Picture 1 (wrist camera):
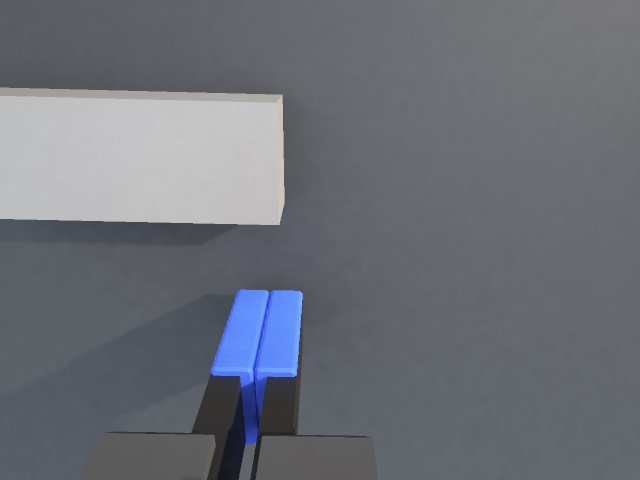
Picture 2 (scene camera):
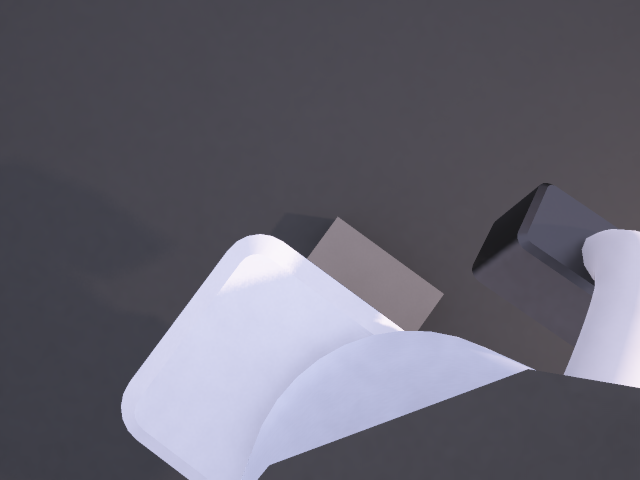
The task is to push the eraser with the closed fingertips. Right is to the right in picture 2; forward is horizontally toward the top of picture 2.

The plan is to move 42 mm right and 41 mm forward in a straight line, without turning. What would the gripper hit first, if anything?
The eraser
